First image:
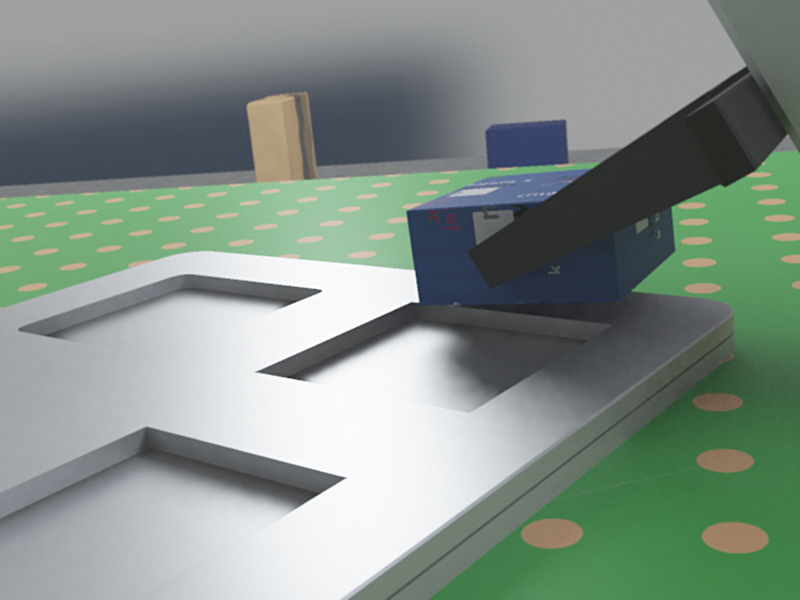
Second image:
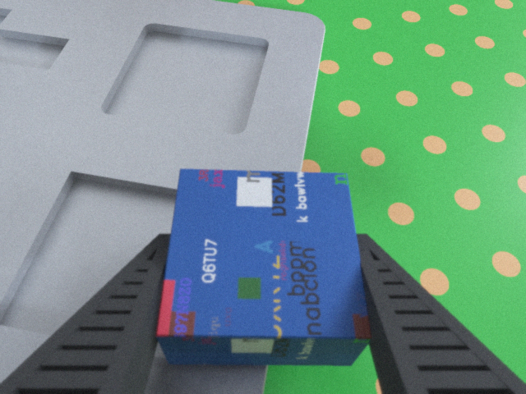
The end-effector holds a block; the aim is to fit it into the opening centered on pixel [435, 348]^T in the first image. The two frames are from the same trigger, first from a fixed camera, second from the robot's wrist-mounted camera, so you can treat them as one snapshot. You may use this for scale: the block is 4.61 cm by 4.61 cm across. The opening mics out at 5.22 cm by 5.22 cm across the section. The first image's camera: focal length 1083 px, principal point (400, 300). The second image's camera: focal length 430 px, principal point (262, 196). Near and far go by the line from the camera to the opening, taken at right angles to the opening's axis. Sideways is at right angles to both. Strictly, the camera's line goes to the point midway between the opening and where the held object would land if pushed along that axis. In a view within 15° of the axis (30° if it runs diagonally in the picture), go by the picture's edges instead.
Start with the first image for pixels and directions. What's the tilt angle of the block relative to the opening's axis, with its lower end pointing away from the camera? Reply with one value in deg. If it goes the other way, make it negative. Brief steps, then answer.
Lower end at (551, 278)
20 mm back along its center line: (542, 192)
If it were straight, that would be at (546, 193)
The difference has a component of 0.8 px away from the camera
At about 0.84 px/mm, that's 0.8 / 0.84 = 1.0 mm
Its top leans asin(1.0 / 20) = 3° that way, so its lower end points towards the camera
Answer: -3
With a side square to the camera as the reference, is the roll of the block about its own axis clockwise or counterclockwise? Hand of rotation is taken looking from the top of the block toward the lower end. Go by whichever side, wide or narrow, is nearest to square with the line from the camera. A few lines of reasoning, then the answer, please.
Across its lower end, its midline runs from (461, 281) to (650, 275)
Square to the camera, that would run from (453, 289) to (653, 266)
So it's rolled about 21° clockwise
Answer: Clockwise
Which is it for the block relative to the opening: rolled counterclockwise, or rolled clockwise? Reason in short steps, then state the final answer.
Across its lower end, its midline runs from (461, 281) to (650, 275)
Matched to the opening, that would run from (470, 276) to (643, 280)
So it's rolled about 11° counterclockwise
Answer: Counterclockwise
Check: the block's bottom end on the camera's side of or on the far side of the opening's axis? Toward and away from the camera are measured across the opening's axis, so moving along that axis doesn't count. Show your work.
The first image: lower end at (551, 278), opening at (435, 348)
The second image: lower end at (260, 281), opening at (116, 254)
Let g be the gap along the axis, d the offset away from the first image's camera, and s the offset to the right in the first image
s ≈ 26.0 mm
In the first image it looks 13.6 mm out along the axis: 0.95 g + 0.31 d - 0.02 s = 13.6
In the second image it looks 29.0 mm across the axis (right is positive): 0.97 d - 0.23 s = 29.0
Solving: g = 3.1 mm, d = 36.1 mm
Answer: Far side
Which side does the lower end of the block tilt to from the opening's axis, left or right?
Right
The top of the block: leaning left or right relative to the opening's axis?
Left
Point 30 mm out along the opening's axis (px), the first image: (422, 202)
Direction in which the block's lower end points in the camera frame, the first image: [0.14, 0.97, 0.22]
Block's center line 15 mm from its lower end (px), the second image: (263, 256)
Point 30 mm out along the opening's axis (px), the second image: (84, 201)
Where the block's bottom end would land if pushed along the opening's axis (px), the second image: (260, 285)
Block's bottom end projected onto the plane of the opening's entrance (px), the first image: (552, 291)
